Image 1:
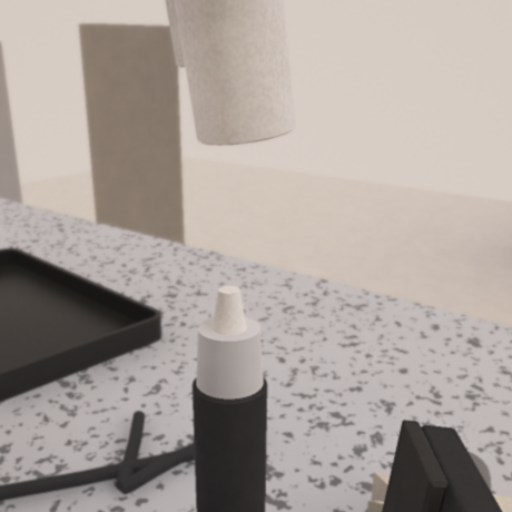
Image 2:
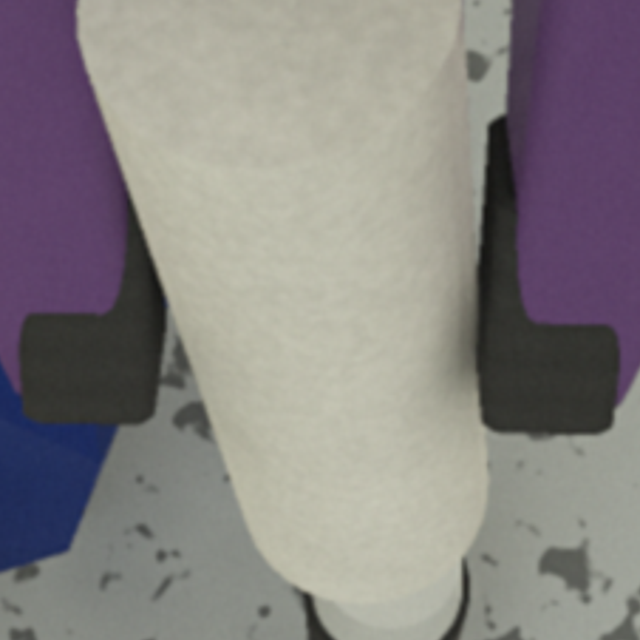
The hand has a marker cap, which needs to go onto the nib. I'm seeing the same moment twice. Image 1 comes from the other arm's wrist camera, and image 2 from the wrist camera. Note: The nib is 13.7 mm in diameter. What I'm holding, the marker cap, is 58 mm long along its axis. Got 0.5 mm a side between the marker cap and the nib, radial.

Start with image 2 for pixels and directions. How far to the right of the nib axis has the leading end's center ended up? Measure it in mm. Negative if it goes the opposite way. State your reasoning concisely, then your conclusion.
Leading end at (364, 487), nib at (391, 536)
Gap along the axis ≈ 29.6 mm
Pushed straight on, it lands at (361, 577)
Its miss has a component of 30.8 px left
Scale that way ≈ 12.14 px/mm
Offset = 30.8 / 12.14 = 2.5 mm
Answer: -2.5
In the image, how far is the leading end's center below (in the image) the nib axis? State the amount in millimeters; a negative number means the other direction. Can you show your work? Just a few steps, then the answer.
Leading end at (364, 487), nib at (391, 536)
Gap along the axis ≈ 29.6 mm
Pushed straight on, it lands at (361, 577)
Its miss has a component of 41.4 px toward the bottom of the picture
Scale that way ≈ 11.93 px/mm
Offset = 41.4 / 11.93 = 3.5 mm
Answer: 3.5
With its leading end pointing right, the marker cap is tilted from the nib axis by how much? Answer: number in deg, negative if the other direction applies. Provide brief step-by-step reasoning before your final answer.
Leading end at (364, 487)
50 mm back along its center line: (287, 96)
If it were straight, that would be at (374, 215)
The difference has a component of 87.3 px left
At about 21.49 px/mm, that's 87.3 / 21.49 = 4.1 mm
Its top leans asin(4.1 / 50) = 5° that way, so its leading end points right
Answer: 5
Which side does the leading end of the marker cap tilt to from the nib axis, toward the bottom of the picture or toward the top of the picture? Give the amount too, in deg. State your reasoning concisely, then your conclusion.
Leading end at (364, 487)
50 mm back along its center line: (287, 96)
If it were straight, that would be at (374, 215)
The difference has a component of 124.0 px toward the top of the picture
At about 19.95 px/mm, that's 124.0 / 19.95 = 6.2 mm
Its top leans asin(6.2 / 50) = 7° that way, so its leading end points toward the bottom of the picture
Answer: 7° down
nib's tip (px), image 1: (229, 289)
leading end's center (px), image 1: (246, 133)
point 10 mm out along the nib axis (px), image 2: (394, 507)
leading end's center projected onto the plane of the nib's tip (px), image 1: (245, 295)
